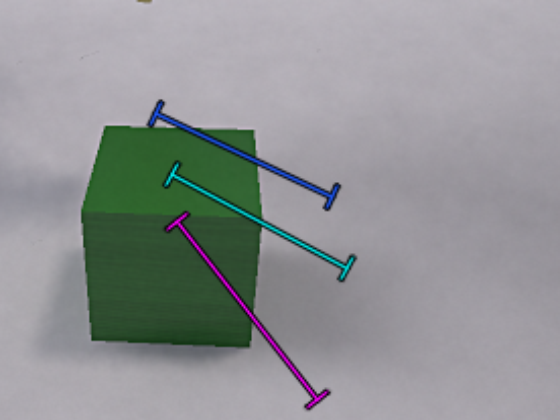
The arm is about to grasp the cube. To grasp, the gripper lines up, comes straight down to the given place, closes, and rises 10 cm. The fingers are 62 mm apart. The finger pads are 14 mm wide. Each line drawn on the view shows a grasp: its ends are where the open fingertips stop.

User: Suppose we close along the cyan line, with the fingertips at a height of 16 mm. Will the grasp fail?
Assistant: Yes.
